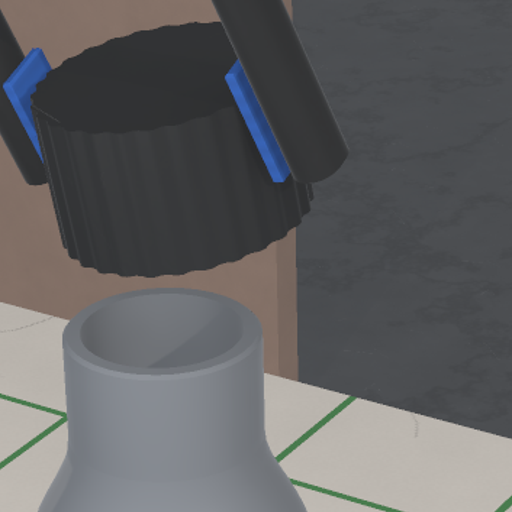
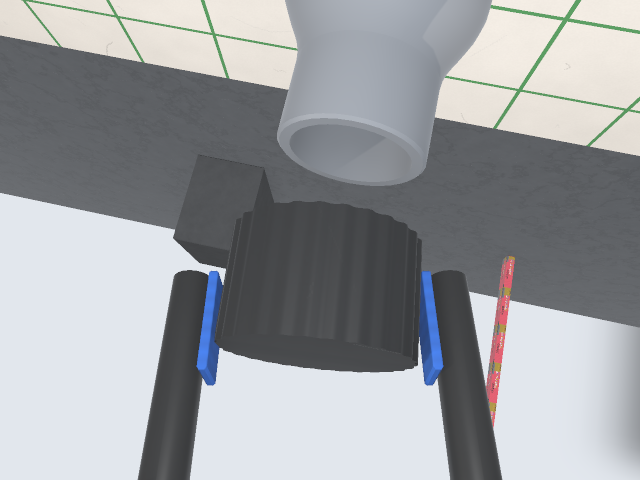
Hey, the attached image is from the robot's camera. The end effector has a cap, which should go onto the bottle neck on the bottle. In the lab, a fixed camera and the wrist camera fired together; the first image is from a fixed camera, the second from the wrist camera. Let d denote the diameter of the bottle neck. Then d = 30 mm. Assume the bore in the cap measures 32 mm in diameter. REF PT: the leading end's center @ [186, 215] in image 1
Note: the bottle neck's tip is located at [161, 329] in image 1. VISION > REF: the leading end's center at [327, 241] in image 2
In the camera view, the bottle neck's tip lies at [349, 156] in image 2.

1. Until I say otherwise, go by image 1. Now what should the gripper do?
Tilt the cap's back end 9 deg right, pivoting on its leading end. Shift the cap 4 mm left and 5 mm closer to the camera. Then guide it straight on.
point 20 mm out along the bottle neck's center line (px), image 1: [156, 208]
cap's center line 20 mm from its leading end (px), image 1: [161, 94]
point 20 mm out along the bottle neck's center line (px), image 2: [328, 251]
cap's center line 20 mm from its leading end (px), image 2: [316, 340]
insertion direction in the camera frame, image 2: [0.21, -0.94, 0.25]
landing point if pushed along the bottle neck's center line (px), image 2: [343, 167]
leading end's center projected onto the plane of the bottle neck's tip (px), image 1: [190, 314]
